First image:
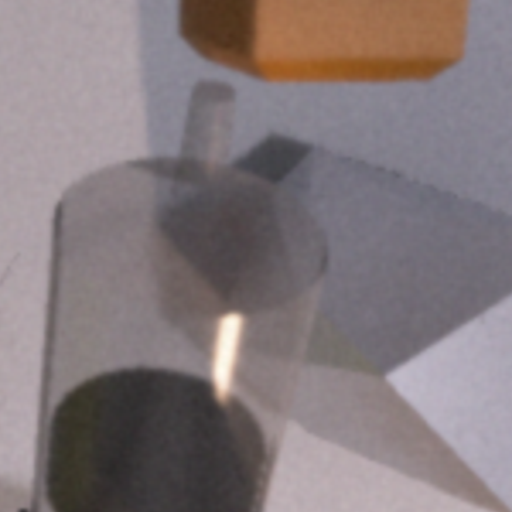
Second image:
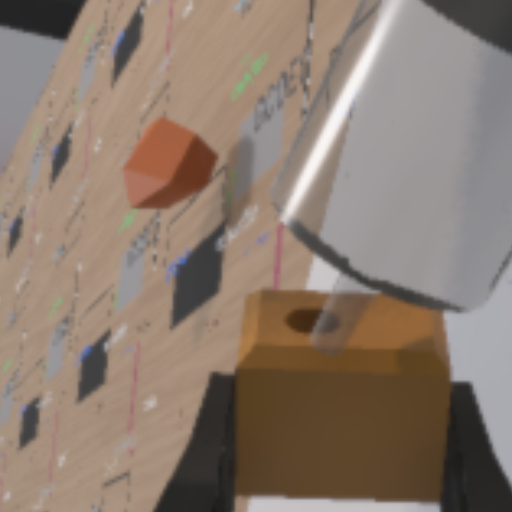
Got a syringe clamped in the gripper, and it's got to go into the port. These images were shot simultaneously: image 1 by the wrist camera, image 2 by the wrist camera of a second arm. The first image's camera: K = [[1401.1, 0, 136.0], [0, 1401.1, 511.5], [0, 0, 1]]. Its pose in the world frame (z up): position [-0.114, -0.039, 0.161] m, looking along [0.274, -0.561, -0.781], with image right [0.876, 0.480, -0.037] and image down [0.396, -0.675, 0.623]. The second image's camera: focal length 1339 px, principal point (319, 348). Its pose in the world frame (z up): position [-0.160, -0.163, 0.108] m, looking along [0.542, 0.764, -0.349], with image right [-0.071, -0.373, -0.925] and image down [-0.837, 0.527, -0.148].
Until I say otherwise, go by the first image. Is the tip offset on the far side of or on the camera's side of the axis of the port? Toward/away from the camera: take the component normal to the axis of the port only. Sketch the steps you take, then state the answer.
The first image: tip at (214, 90), port at (314, 73)
The second image: tip at (325, 345), port at (312, 320)
Let g be the gap along the axis, d the offset away from the first image's camera, and s the offset to the right in the first image
s ≈ -6.9 mm
In the first image it looks 1.3 mm out along the axis: 1.0 g - 0.1 d = 1.3
In the second image it looks 1.2 mm across the axis (right is positive): 0.95 d - 0.3 s = 1.2
Solving: g = 1.2 mm, d = -0.9 mm
Answer: camera's side

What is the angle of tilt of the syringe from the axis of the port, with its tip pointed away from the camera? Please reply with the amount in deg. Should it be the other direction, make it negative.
-21

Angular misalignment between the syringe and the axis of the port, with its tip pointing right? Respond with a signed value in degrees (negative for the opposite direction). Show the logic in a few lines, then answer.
Tip at (214, 90)
30 mm back along its center line: (162, 412)
If it were straight, that would be at (201, 487)
The difference has a component of 47.4 px left
At about 12.23 px/mm, that's 47.4 / 12.23 = 3.9 mm
Its tail end leans asin(3.9 / 30) = 7° that way, so its tip points right
Answer: 7

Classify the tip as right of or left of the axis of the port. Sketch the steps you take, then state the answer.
Tip at (214, 90), port at (314, 73)
Gap along the axis ≈ 1.2 mm
Pushed straight in, it lands at (215, 72)
Its miss has a component of 99.3 px left
Scale that way ≈ 14.37 px/mm
Offset = 99.3 / 14.37 = 6.9 mm
Answer: left
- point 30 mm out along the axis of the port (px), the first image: (290, 472)
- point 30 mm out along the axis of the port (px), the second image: (324, 6)
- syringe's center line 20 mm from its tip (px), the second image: (425, 157)
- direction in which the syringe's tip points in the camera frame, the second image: [-0.42, 0.78, 0.46]
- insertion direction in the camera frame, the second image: [-0.04, 0.87, 0.49]
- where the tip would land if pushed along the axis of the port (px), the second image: (324, 357)
